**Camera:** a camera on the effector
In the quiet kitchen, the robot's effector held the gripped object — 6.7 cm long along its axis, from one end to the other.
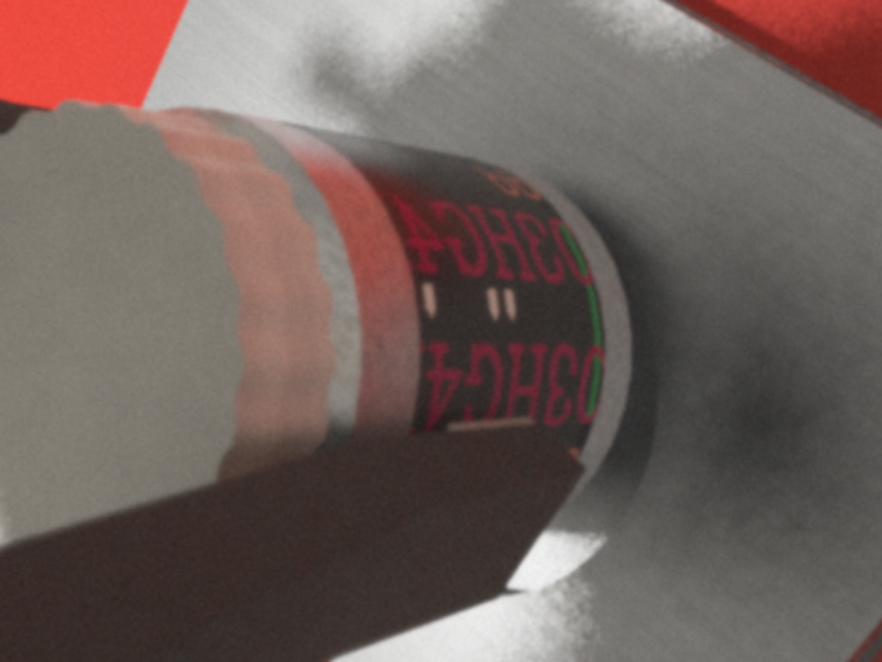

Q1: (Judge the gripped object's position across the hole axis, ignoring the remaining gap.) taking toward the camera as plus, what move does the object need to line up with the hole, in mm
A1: -3.7 mm

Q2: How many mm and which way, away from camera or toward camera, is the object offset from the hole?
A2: 3.7 mm toward the camera.

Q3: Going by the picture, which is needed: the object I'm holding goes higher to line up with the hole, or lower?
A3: lower

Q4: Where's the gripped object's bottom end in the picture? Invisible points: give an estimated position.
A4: [464, 354]

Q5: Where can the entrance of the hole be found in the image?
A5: [466, 393]

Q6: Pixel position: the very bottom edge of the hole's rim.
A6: [467, 597]

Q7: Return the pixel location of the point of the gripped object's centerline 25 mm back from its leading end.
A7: [341, 353]

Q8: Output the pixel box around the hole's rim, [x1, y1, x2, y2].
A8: [308, 187, 657, 598]

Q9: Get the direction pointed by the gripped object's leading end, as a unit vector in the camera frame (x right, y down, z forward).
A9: [0.67, -0.03, 0.74]

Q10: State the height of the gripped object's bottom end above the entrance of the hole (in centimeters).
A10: 0.60

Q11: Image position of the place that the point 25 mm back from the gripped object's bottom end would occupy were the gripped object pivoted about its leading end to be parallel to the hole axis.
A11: [341, 353]

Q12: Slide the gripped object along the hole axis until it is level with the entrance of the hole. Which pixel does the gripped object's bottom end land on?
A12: [490, 354]
